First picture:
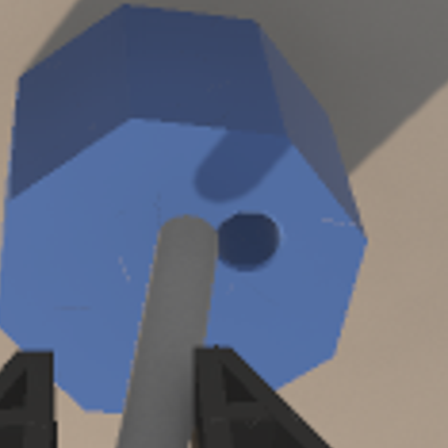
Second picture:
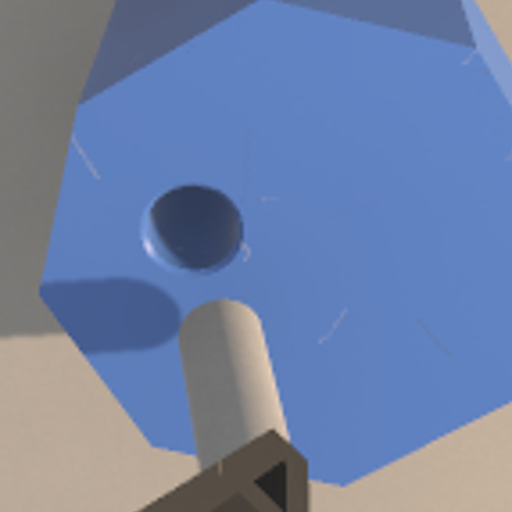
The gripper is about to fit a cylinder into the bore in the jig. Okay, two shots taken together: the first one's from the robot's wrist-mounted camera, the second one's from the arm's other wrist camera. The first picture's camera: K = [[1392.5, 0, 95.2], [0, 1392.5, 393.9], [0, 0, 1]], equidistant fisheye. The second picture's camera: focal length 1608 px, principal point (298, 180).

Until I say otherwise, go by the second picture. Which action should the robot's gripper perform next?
Tilt the cylinder's back end 10 deg to the left and 4 deg toward the viewer, pivoting on its tip. Move the cylinder 3.4 mm to the left and 7.5 mm toward the viewer. Then push it straight in.
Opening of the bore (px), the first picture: (248, 241)
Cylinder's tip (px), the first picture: (188, 240)
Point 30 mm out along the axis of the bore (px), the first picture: (277, 400)
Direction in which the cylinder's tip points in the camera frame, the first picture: [0.15, -0.68, 0.72]
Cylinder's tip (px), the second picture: (220, 335)
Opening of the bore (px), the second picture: (192, 230)
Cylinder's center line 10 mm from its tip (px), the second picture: (234, 403)
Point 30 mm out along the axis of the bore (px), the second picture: (165, 411)
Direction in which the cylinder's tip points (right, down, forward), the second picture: [-0.16, -0.46, 0.87]
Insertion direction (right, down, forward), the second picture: [0.00, -0.39, 0.92]
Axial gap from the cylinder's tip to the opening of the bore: 4.3 mm
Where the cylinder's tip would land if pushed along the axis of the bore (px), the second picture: (222, 311)
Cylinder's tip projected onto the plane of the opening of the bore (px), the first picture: (186, 220)
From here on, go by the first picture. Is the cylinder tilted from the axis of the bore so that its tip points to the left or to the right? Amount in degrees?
10 deg right
